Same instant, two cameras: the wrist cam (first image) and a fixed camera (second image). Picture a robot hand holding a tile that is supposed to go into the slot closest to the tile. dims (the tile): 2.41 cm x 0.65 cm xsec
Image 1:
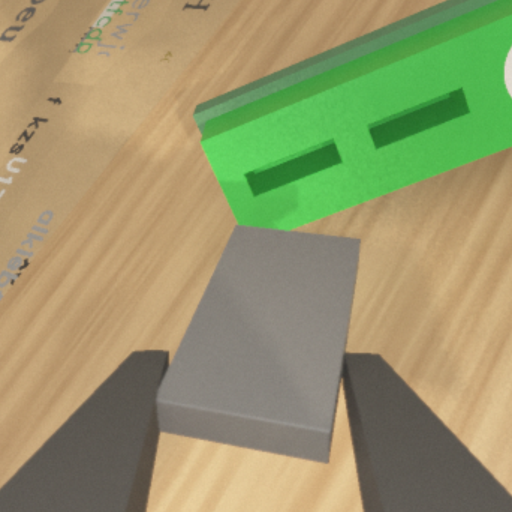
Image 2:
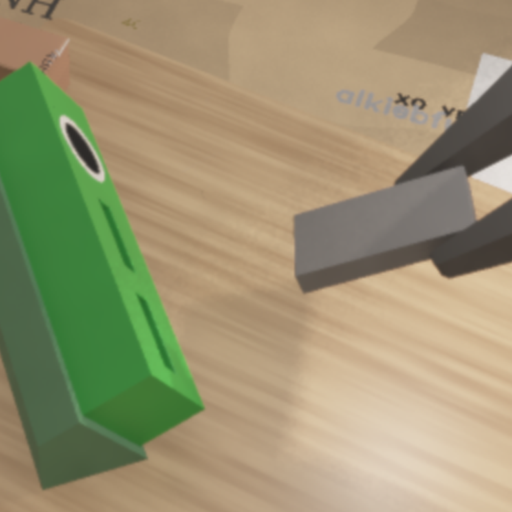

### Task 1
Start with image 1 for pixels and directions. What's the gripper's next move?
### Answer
Swing the tile's tail end 14 degrees to the right and 7 degrees nearer to the camera, pivoting on its tip. Twist it 23 degrees anticlockwise, as seen from its tail end. Move the tile 1.6 mm to the right and 0.5 mm nearer to the camera. Then push it straight in.
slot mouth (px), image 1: (293, 168)
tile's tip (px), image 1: (296, 244)
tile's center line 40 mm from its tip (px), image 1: (249, 402)
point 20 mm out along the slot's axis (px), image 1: (297, 197)
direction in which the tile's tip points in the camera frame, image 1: [0.24, -0.48, 0.84]
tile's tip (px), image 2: (298, 253)
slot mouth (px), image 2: (155, 332)
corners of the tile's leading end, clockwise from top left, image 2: (293, 215), (301, 232), (303, 294), (294, 276)
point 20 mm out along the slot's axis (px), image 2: (218, 294)
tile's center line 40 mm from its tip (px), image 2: (451, 210)
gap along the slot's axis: 43.6 mm
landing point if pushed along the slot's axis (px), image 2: (157, 337)
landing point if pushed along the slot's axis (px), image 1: (287, 171)
